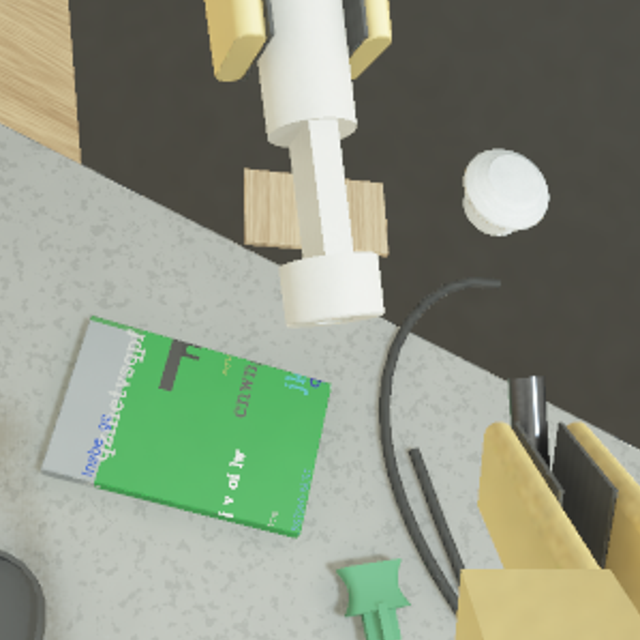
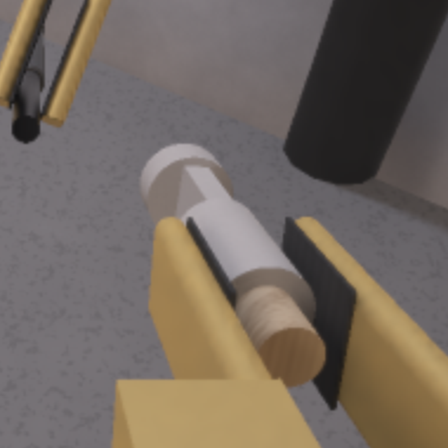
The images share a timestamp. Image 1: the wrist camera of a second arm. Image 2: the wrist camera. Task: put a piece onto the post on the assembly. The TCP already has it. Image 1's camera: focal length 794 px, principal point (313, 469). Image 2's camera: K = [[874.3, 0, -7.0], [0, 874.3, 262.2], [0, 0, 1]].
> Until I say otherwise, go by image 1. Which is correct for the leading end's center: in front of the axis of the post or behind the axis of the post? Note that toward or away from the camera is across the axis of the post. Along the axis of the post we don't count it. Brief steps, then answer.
Image 1: leading end at (335, 321), post at (526, 377)
Image 2: leading end at (180, 182), post at (25, 129)
Let g be the gap along the axis, d the offset away from image 1's camera, and s the offset to the right in image 1
s ≈ -26.8 mm
In image 1 it looks 10.4 mm out along the axis: 1.0 g - 0.01 d = 10.4
In image 2 it looks 8.0 mm out along the axis: 0.27 g + 0.86 d - 0.43 s = 8.0
Solving: g = 10.3 mm, d = -7.3 mm
=> in front
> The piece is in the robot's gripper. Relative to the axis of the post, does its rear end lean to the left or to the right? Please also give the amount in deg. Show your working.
Leading end at (335, 321)
30 mm back along its center line: (308, 103)
If it were straight, that would be at (317, 104)
The difference has a component of 7.9 px to the left
At about 7.13 px/mm, that's 7.9 / 7.13 = 1.1 mm
Its rear end leans asin(1.1 / 30) = 2° that way, so its leading end points to the right
=> 2° left
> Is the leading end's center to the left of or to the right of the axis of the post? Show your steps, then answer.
Leading end at (335, 321), post at (526, 377)
Gap along the axis ≈ 10.3 mm
Pushed straight on, it lands at (341, 393)
Its miss has a component of 185.4 px to the left
Scale that way ≈ 6.93 px/mm
Offset = 185.4 / 6.93 = 26.8 mm
=> left
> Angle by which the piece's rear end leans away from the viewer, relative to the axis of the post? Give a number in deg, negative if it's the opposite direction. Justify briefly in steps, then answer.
Leading end at (335, 321)
30 mm back along its center line: (308, 103)
If it were straight, that would be at (317, 104)
The difference has a component of 3.2 px toward the viewer
At about 2.79 px/mm, that's 3.2 / 2.79 = 1.1 mm
Its rear end leans asin(1.1 / 30) = 2° that way, so its leading end points away from the viewer
=> -2
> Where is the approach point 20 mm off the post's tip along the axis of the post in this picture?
(517, 240)
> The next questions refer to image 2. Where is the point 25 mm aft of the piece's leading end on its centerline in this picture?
(214, 236)
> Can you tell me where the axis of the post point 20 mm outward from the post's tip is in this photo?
(24, 163)
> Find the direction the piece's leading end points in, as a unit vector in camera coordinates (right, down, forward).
[0.00, -0.40, 0.92]
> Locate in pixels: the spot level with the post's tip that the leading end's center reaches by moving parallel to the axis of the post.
(172, 164)
